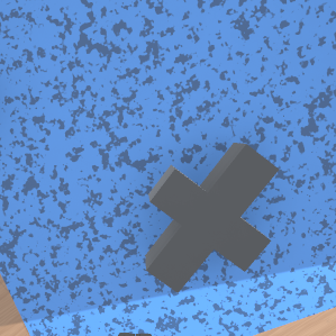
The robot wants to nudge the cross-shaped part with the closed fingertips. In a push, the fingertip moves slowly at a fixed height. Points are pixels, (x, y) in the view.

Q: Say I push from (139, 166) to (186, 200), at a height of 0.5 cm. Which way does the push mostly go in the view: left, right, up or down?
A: right

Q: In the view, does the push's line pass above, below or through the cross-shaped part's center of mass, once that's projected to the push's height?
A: Through it

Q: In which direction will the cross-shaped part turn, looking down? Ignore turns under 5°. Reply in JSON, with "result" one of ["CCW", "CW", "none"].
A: {"result": "none"}
